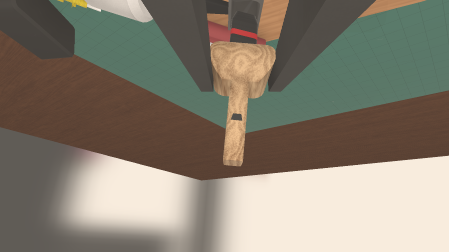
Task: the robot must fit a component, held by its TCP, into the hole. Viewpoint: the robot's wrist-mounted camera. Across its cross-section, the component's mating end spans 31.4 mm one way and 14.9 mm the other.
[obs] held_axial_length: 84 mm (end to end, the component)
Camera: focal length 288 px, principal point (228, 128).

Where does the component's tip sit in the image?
(244, 23)
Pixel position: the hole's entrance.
(244, 14)
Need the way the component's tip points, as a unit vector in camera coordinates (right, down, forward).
[0.09, -0.97, 0.21]
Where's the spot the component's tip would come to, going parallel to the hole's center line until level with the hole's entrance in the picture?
(245, 14)
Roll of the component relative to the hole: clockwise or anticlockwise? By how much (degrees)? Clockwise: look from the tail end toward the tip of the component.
Anticlockwise, 1°
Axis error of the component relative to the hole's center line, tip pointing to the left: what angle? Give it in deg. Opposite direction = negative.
-2
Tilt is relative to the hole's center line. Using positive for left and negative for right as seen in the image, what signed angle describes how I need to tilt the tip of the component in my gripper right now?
2°
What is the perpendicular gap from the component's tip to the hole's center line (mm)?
0.6 mm
